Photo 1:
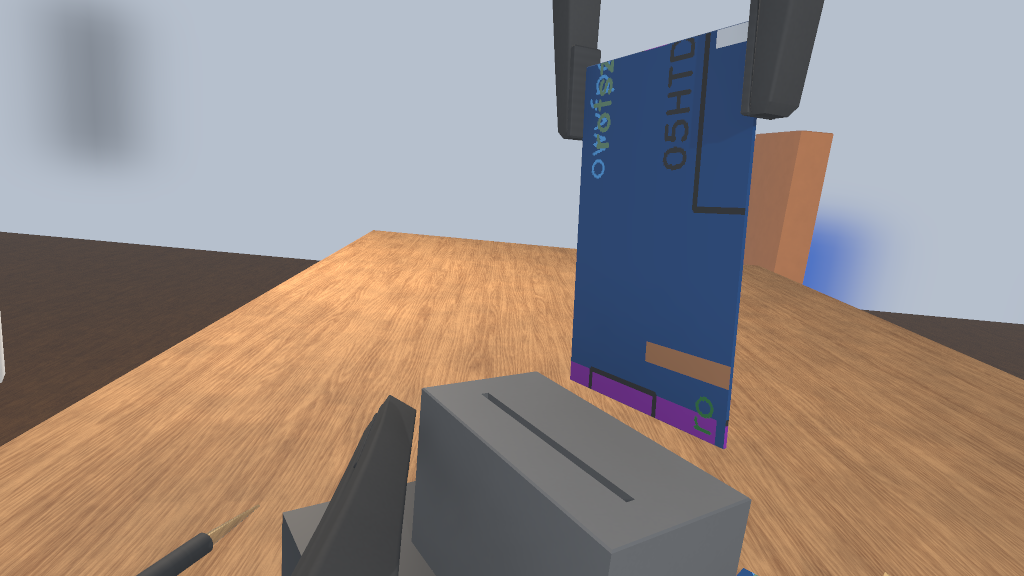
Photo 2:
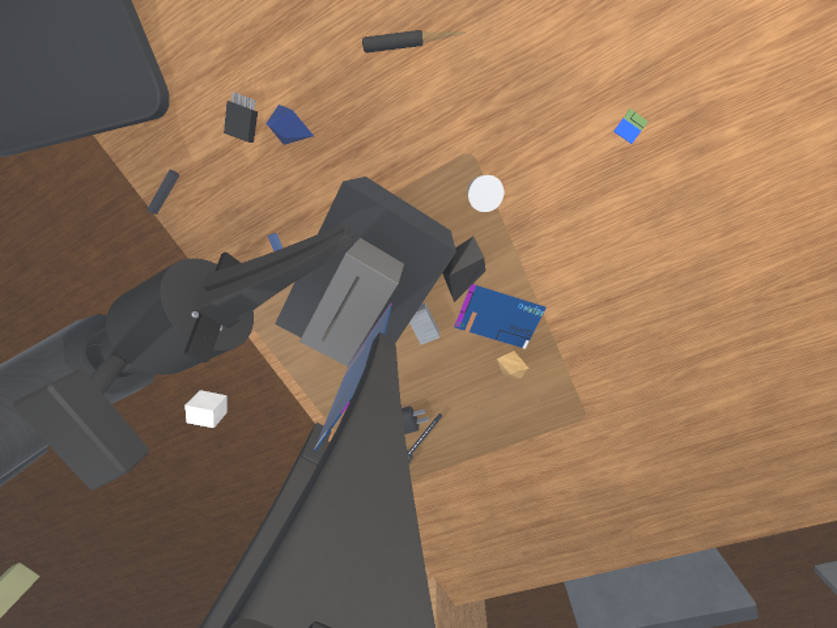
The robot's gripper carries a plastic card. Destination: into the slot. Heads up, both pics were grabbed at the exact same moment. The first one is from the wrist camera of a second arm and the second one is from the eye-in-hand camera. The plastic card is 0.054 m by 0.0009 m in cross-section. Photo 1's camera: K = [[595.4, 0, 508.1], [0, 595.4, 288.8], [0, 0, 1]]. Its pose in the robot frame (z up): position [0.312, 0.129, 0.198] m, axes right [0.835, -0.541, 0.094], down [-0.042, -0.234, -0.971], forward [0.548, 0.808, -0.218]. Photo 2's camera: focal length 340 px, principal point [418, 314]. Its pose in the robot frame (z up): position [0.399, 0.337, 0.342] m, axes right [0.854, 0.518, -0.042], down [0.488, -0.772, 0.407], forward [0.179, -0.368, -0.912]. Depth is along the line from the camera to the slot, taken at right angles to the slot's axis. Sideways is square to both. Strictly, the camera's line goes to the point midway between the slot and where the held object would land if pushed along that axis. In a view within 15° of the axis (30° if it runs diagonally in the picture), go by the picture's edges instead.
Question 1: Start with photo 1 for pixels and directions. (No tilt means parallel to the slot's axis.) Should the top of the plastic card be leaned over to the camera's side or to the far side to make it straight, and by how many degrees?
To the camera's side, 3.7 degrees.
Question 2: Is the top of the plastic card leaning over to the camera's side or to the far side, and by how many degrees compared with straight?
To the far side, 3.7 degrees.
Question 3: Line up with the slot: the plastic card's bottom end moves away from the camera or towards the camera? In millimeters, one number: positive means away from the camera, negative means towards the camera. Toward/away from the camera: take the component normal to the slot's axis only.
-15.6
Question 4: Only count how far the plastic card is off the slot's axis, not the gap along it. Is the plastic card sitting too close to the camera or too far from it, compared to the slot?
Too far
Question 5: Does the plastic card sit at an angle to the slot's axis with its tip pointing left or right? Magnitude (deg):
4.1° right
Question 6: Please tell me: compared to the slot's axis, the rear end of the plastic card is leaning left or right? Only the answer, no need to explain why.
Left
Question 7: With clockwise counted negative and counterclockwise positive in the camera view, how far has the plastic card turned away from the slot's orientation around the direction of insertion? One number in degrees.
-2.8°
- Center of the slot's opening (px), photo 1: [545, 438]
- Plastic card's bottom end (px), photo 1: [636, 409]
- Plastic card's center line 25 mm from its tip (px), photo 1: [642, 310]
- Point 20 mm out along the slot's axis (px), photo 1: [555, 356]
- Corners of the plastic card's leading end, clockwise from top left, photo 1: [572, 381], [575, 380], [720, 446], [717, 447]
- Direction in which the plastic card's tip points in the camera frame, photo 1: [-0.04, 0.99, 0.14]
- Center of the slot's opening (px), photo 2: [339, 310]
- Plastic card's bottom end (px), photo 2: [369, 334]
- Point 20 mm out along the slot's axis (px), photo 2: [331, 323]
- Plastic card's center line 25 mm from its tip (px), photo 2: [364, 350]
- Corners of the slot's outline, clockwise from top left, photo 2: [356, 276], [360, 277], [324, 341], [321, 340]
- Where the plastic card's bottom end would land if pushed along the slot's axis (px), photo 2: [371, 331]
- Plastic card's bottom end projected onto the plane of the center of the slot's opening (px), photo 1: [633, 425]
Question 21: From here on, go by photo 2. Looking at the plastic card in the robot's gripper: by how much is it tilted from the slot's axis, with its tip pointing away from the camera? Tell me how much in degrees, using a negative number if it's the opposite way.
5.5
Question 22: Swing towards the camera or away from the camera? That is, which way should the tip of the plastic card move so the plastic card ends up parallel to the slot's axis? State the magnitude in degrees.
5.5° towards
